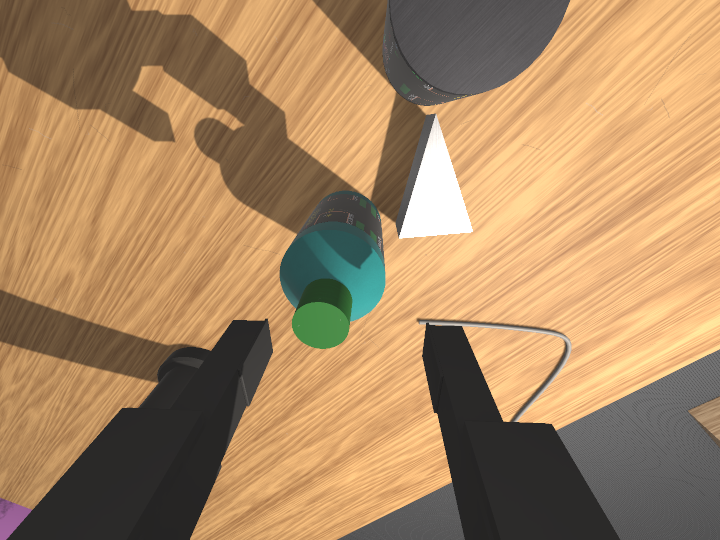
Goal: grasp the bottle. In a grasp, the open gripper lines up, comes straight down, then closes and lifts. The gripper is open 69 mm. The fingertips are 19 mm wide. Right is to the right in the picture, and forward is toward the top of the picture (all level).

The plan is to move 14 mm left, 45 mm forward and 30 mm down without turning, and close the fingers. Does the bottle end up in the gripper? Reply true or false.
false

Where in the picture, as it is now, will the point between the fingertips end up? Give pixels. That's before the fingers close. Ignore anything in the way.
[321, 219]

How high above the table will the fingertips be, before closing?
135 mm

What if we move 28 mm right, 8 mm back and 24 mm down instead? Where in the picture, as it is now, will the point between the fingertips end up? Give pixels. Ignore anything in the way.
[402, 321]

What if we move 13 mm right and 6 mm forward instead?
[376, 328]

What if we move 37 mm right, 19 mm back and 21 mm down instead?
[418, 342]

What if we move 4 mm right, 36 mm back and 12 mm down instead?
[356, 375]

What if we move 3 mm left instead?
[340, 337]

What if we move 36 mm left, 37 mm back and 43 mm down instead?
[296, 338]

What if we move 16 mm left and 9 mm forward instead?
[309, 320]

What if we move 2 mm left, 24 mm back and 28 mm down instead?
[348, 339]
